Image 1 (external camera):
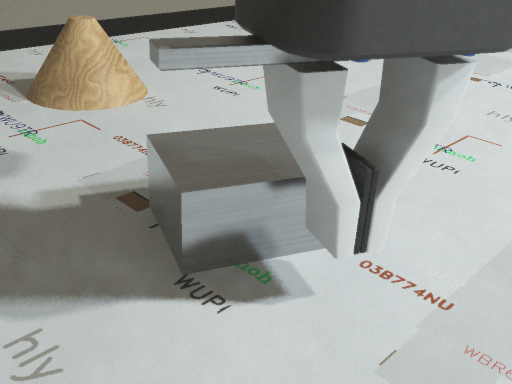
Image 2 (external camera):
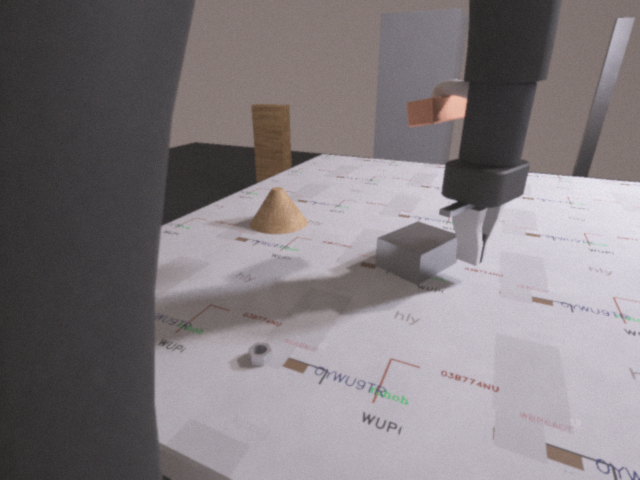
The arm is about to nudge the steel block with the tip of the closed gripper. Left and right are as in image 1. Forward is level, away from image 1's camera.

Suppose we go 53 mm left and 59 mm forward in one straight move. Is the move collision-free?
No.
